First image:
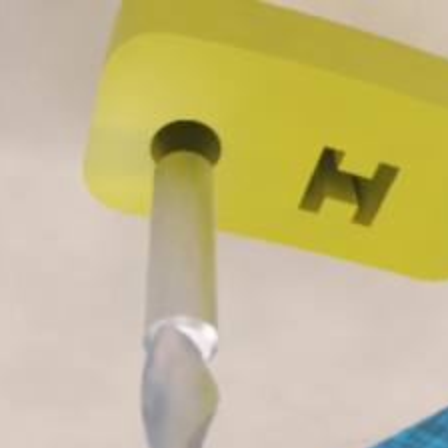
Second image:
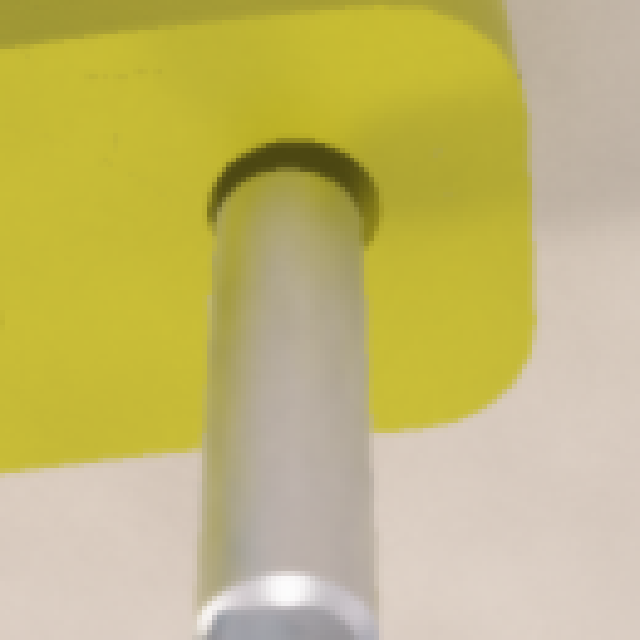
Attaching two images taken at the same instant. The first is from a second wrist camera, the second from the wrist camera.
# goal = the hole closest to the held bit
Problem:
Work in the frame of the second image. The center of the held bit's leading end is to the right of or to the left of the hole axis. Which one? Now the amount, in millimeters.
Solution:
0.4 mm left

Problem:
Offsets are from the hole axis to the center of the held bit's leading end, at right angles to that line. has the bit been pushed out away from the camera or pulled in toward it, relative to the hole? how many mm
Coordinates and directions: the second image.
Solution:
pulled in toward the camera, 2.0 mm

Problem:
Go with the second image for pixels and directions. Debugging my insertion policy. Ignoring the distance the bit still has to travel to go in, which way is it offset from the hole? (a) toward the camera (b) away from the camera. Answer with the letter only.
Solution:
a

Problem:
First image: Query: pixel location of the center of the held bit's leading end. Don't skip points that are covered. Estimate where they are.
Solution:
(183, 172)

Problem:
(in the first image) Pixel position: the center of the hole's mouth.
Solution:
(185, 149)

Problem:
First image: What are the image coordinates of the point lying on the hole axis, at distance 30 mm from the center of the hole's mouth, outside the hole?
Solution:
(181, 249)

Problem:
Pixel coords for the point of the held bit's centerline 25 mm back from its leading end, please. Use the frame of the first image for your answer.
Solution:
(182, 259)

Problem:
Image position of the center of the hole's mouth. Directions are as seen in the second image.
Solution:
(294, 211)

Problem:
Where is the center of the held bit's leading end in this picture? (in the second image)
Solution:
(288, 223)

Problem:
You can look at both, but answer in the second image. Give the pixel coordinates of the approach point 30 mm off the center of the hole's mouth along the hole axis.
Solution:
(298, 460)

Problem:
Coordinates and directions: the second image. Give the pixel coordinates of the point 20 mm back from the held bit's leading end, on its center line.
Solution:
(287, 388)

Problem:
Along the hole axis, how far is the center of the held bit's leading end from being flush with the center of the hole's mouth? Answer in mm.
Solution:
4.8 mm

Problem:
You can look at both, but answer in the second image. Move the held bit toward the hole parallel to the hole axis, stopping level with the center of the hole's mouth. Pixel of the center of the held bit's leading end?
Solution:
(288, 189)

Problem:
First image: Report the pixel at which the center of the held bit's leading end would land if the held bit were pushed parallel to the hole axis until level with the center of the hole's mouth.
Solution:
(184, 158)
